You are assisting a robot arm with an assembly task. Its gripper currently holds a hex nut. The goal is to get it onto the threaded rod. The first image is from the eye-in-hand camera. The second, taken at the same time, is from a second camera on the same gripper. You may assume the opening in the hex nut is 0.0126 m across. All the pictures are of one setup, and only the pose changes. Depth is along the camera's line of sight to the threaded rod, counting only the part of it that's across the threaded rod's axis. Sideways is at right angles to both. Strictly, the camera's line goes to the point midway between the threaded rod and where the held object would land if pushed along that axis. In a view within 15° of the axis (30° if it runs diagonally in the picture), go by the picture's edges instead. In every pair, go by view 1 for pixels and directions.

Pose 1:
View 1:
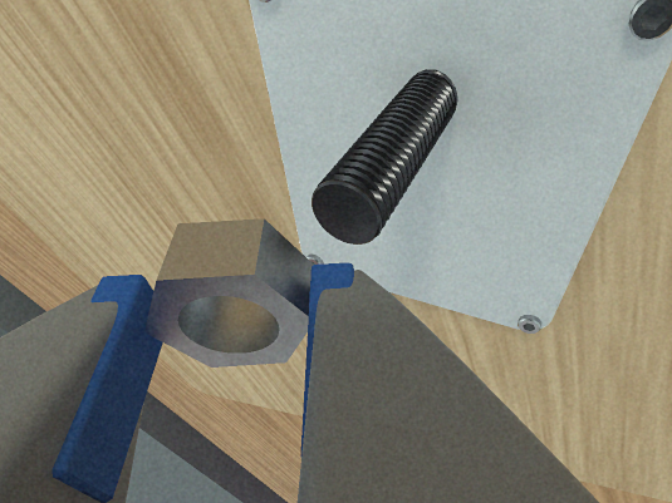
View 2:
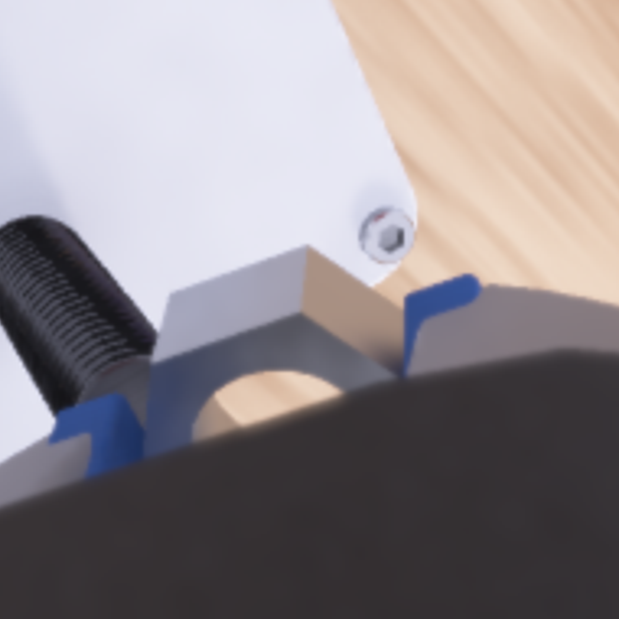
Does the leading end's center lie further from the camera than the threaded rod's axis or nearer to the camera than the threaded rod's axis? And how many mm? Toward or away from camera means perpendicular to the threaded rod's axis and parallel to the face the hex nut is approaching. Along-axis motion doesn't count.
Further, 10 mm
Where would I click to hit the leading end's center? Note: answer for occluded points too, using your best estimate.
(241, 270)
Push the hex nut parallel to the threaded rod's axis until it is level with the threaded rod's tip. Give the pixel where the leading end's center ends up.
(285, 220)

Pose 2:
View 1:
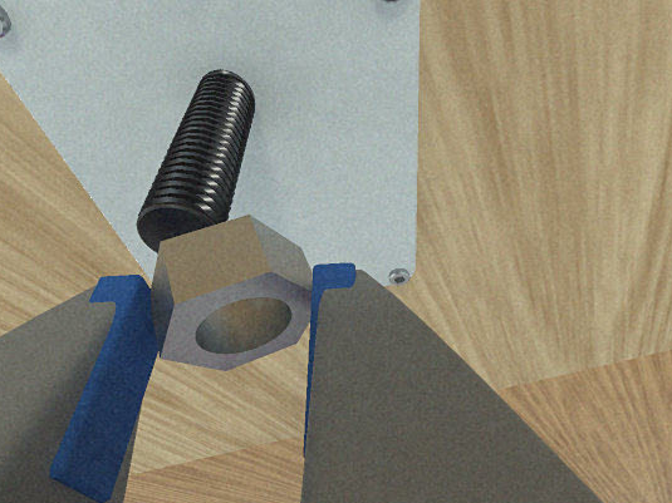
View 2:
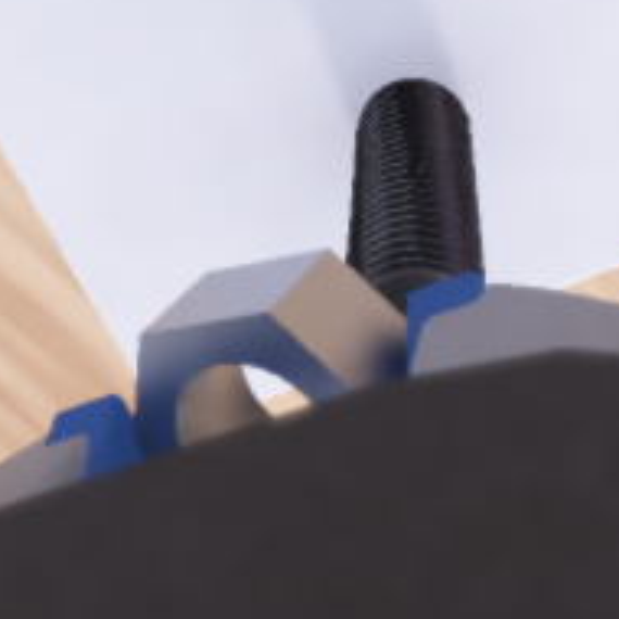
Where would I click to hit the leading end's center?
(227, 270)
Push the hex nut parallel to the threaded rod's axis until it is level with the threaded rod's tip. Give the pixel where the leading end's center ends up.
(232, 246)

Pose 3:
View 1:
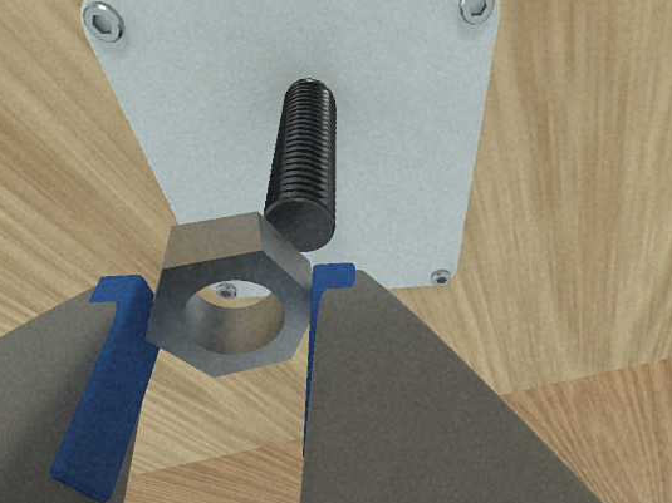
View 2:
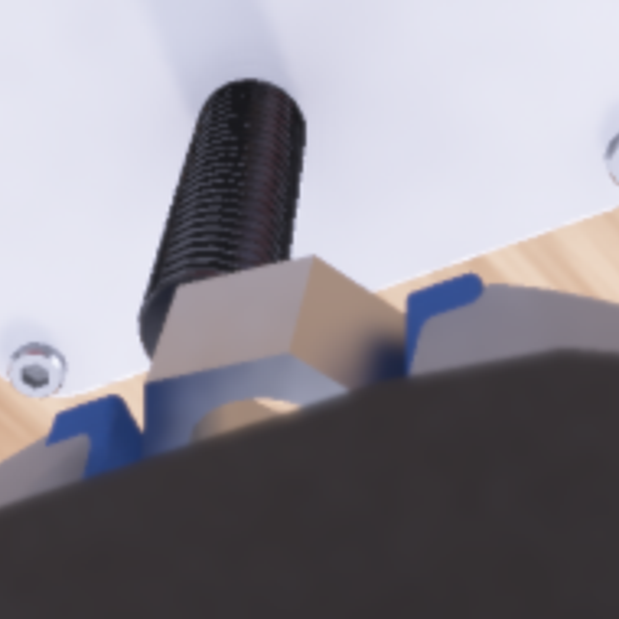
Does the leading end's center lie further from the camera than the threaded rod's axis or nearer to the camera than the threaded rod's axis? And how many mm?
Further, 3 mm
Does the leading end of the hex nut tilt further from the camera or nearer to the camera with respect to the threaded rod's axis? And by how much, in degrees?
Further, 13°
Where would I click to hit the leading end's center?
(234, 274)
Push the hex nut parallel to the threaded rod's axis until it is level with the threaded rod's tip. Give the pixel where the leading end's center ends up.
(244, 231)

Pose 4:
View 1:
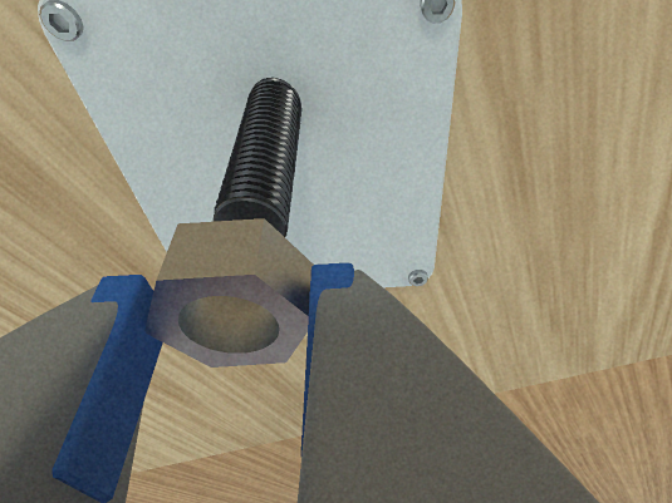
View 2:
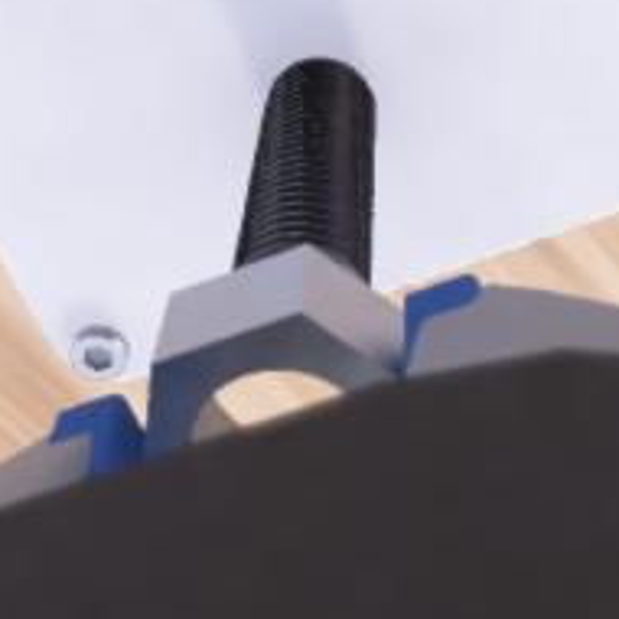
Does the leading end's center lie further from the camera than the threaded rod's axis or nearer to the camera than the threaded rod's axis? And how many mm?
0 mm
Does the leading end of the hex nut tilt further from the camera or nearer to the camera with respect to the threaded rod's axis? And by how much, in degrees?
0°
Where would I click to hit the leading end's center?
(241, 270)
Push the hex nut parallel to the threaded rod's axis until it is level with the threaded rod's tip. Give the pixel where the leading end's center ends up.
(250, 228)
